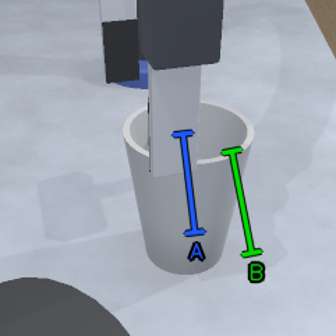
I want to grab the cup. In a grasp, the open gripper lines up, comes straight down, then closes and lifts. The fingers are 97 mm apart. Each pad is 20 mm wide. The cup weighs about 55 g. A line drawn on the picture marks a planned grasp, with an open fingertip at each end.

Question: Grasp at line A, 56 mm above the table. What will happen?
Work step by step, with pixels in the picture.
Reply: Open fingertips: (182, 133) and (194, 232)
Way in: clear.
The fingers overlap it by 30 mm from their tips.
Width at the pads: 68 mm
Once gripped, the pads press on it head-on.
Weight: about 55 g
Center of mass: (186, 195), 2 mm horizontally from the middle of where it's gripped
The pads can hold that.
Answer: It's held firmly, and lifts cleanly.
